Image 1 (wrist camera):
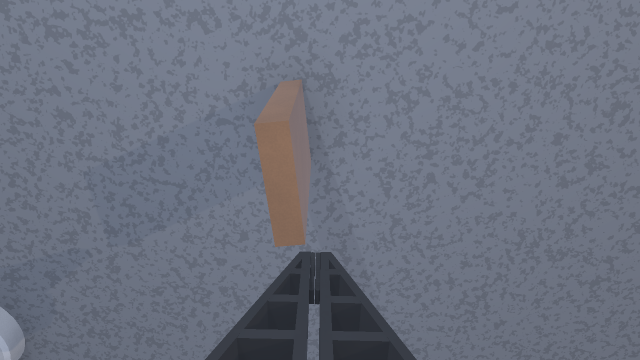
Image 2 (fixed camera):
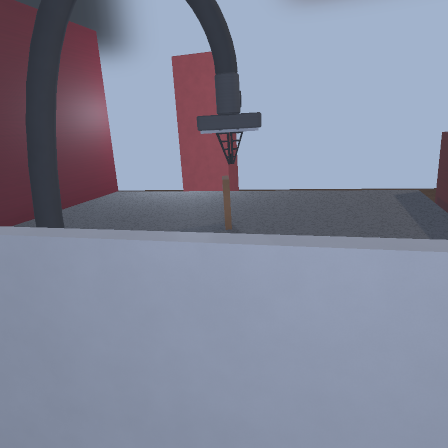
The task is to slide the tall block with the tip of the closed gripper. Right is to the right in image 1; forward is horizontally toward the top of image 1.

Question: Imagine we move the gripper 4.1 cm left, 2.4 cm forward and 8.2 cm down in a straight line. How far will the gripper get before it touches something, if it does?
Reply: About 3.4 cm
